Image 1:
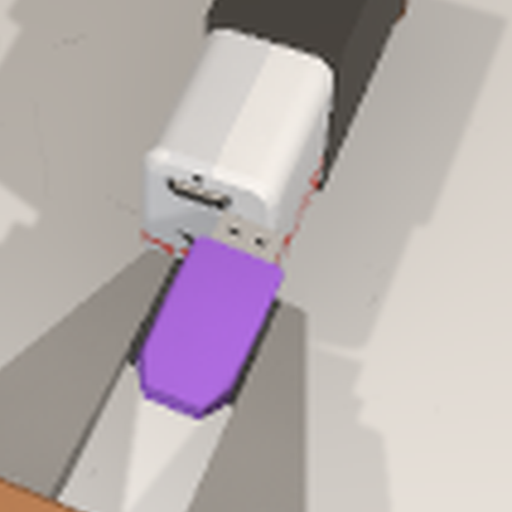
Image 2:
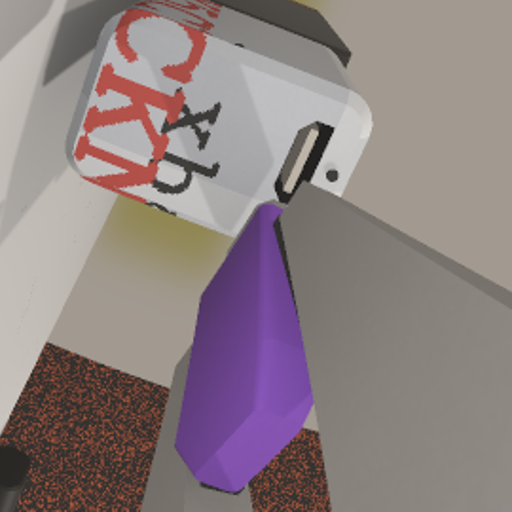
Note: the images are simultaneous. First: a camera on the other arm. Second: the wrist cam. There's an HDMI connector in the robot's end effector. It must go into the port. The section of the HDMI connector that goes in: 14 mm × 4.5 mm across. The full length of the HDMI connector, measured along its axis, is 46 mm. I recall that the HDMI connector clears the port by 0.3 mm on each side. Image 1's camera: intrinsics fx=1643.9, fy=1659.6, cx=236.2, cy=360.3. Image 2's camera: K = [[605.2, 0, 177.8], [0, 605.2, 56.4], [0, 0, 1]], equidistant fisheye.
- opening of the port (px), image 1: (197, 194)
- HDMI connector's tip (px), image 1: (253, 228)
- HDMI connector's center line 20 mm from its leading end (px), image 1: (219, 301)
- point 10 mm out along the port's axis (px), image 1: (180, 230)
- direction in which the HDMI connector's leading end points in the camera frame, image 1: [0.35, -0.78, 0.51]
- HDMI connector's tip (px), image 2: (253, 234)
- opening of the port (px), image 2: (301, 163)
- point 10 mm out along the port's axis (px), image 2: (305, 190)
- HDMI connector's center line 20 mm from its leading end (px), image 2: (252, 306)
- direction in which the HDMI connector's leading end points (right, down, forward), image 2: [0.12, -0.20, 0.97]
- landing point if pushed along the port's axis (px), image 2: (254, 228)
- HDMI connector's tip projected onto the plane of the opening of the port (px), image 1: (256, 221)
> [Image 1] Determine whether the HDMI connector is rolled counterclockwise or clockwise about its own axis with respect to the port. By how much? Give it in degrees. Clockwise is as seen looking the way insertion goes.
7° clockwise
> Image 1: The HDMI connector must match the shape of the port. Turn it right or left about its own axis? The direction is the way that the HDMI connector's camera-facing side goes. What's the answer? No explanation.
left
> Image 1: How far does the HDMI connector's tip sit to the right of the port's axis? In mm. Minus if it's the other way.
13.5
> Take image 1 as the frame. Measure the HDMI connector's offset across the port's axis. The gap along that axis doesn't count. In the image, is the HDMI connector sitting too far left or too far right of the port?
Right
